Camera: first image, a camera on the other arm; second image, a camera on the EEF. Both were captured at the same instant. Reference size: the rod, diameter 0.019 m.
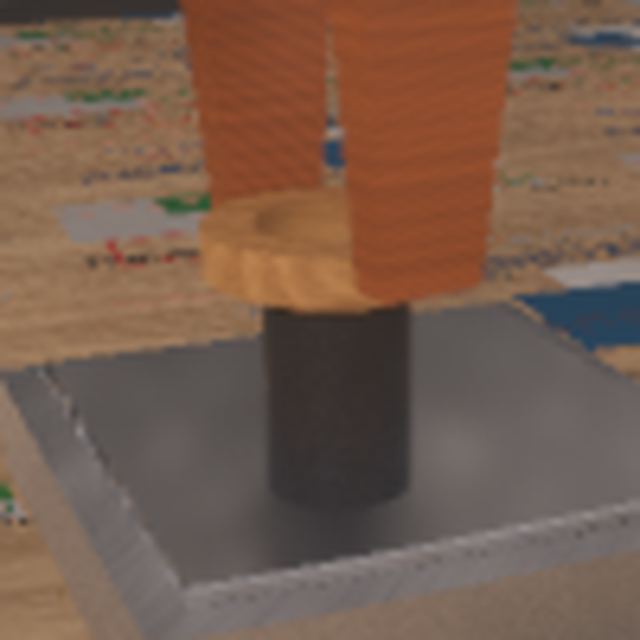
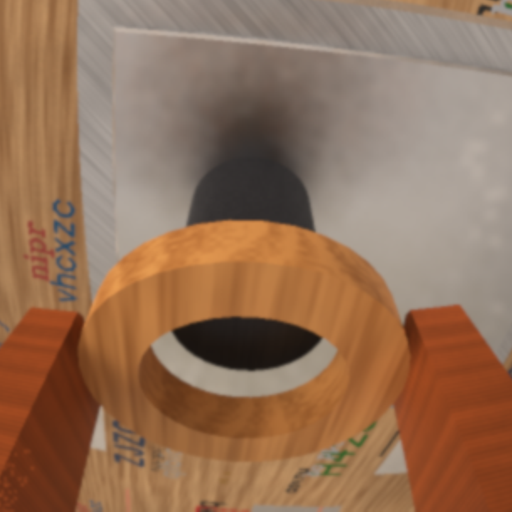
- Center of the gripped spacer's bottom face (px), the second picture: (244, 343)
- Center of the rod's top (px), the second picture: (248, 321)
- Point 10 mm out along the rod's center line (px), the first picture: (336, 219)
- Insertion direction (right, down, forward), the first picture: [0.04, 0.96, 0.26]
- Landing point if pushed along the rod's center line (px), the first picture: (336, 297)
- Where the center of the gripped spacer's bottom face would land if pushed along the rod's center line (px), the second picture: (245, 319)
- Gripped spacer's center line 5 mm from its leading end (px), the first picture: (335, 230)
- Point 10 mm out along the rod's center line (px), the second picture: (247, 388)
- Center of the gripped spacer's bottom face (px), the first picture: (335, 268)
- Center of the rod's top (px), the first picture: (337, 296)
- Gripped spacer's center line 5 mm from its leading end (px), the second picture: (243, 377)
